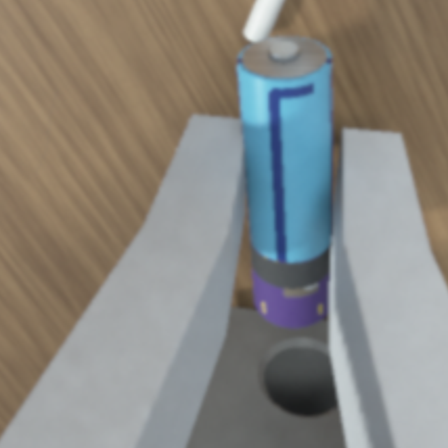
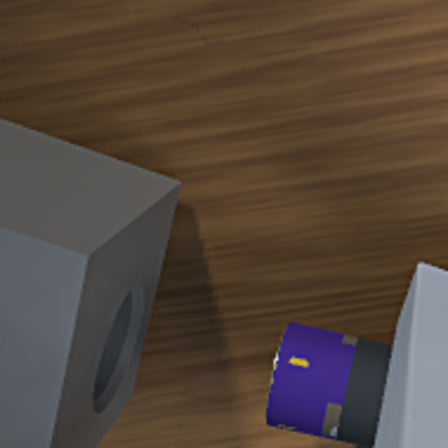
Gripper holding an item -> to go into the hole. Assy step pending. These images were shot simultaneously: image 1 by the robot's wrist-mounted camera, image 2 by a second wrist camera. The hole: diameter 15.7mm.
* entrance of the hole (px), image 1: [304, 375]
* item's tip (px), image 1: [293, 298]
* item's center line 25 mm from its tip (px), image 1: [289, 188]
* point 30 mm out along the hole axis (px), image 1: [317, 259]
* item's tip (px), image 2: [276, 373]
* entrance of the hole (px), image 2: [119, 348]
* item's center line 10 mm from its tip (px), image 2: [350, 389]
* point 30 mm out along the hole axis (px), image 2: [340, 416]
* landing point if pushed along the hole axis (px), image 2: [124, 325]
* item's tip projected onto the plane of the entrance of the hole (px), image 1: [286, 373]
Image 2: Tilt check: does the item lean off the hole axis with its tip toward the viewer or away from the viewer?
away
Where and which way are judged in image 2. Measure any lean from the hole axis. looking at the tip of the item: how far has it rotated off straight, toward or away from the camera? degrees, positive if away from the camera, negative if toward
+2°
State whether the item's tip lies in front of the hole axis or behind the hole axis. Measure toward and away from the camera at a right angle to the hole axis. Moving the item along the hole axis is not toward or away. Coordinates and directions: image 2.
in front
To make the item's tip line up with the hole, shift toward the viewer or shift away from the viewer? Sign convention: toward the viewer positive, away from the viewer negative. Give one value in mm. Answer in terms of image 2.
-2
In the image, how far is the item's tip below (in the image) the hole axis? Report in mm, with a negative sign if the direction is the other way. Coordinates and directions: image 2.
-3
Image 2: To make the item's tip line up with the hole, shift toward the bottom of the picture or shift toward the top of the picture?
down
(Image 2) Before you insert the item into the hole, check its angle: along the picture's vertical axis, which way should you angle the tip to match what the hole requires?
Up
